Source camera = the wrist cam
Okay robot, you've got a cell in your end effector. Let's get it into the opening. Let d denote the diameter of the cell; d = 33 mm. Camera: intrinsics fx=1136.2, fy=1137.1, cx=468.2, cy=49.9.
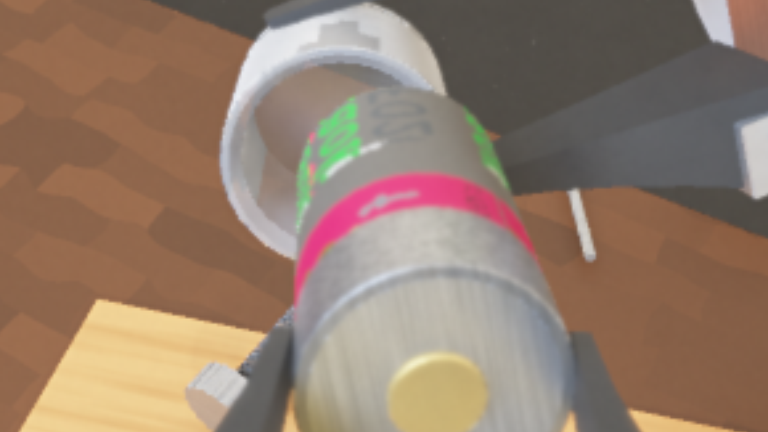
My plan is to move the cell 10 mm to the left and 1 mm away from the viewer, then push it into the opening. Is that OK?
Yes. It's already straight, so go ahead.
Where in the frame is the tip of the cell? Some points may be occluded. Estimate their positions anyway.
x=398, y=179
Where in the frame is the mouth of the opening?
x=340, y=161
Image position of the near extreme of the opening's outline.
x=335, y=66
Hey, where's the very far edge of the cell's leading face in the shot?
x=402, y=268
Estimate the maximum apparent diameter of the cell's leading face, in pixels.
199
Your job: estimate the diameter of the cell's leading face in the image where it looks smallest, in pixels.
181
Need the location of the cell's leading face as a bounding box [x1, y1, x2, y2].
[298, 85, 496, 268]
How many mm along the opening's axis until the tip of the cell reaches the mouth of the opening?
11 mm
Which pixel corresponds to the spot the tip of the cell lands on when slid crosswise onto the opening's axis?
x=340, y=186
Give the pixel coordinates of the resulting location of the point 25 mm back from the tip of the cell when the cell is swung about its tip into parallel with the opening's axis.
x=405, y=245
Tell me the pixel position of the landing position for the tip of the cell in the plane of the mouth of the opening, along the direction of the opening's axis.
x=395, y=154
